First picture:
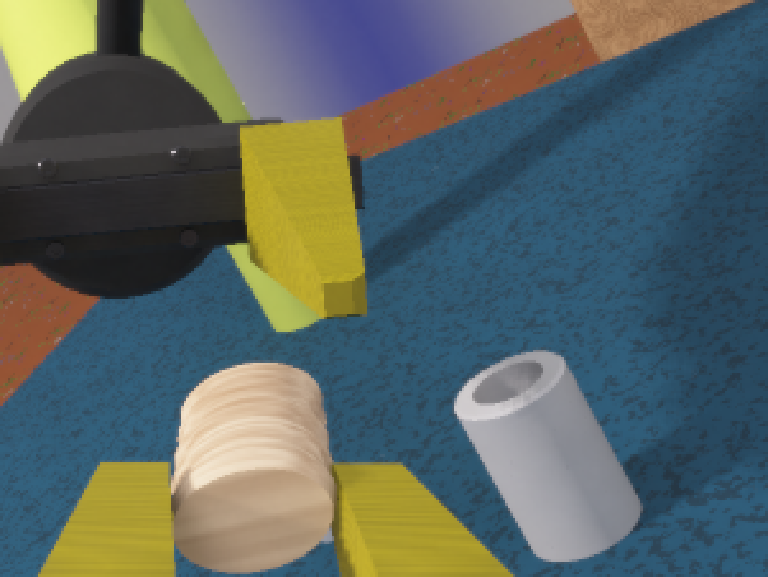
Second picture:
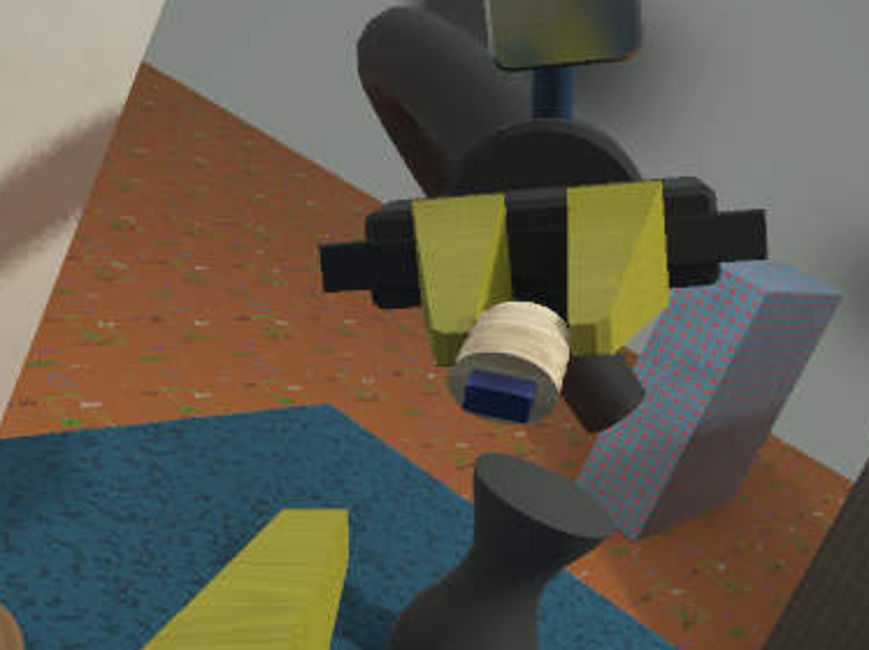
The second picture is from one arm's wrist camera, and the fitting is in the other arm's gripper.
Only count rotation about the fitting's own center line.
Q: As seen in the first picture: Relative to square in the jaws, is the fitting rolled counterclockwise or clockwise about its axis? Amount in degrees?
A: 15° counterclockwise
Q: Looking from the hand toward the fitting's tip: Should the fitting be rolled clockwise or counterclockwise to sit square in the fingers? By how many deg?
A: 15° clockwise
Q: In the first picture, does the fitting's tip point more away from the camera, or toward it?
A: Away
